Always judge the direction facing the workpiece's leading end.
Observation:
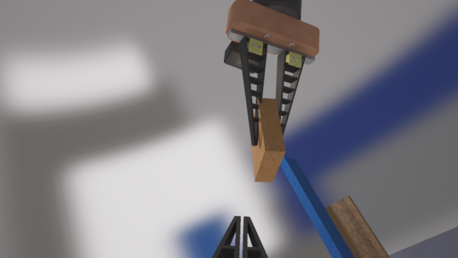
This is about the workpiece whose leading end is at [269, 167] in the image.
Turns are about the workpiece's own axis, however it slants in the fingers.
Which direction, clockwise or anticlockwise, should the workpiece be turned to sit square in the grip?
clockwise
